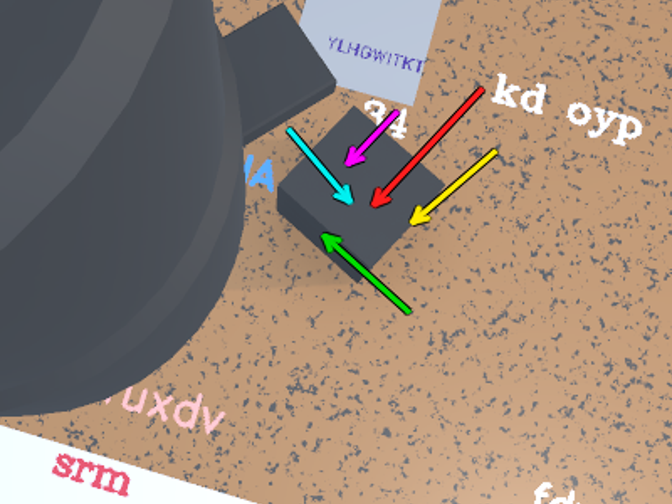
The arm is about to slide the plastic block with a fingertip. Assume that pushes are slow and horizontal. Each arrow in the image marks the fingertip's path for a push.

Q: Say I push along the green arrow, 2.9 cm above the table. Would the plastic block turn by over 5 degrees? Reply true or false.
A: true
